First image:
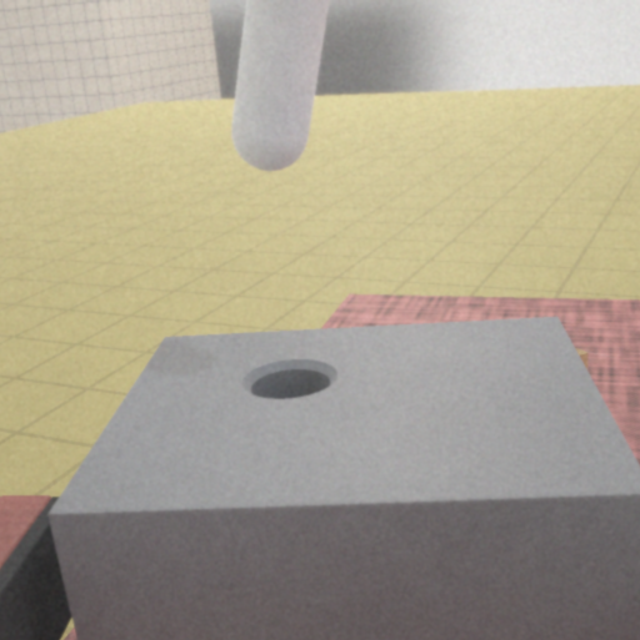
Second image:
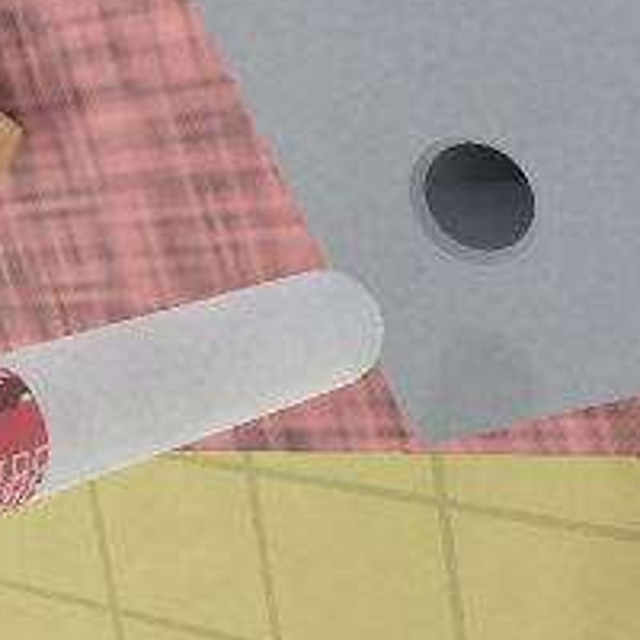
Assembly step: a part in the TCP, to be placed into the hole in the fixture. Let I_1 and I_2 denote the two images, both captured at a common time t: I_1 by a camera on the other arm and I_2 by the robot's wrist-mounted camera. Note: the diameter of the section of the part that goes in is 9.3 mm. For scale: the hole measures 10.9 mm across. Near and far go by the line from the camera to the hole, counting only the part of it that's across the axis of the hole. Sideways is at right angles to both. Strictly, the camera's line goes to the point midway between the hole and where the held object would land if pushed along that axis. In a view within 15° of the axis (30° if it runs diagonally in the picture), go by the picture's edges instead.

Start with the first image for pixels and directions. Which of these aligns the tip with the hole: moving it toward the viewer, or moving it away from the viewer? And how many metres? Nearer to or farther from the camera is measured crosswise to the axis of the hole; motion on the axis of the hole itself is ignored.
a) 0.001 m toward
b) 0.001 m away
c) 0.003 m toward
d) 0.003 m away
b

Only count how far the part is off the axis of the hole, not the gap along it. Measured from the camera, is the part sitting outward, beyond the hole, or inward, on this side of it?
Inward
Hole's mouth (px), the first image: [289, 378]
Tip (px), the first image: [265, 169]
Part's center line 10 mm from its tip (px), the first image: [276, 85]
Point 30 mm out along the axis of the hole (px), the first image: [266, 156]
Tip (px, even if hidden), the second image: [353, 319]
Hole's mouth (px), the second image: [474, 201]
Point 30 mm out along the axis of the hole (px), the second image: [331, 328]
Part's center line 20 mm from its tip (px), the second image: [208, 365]
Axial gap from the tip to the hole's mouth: 0.029 m
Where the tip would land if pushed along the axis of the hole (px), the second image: [488, 197]
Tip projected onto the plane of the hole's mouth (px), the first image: [287, 382]
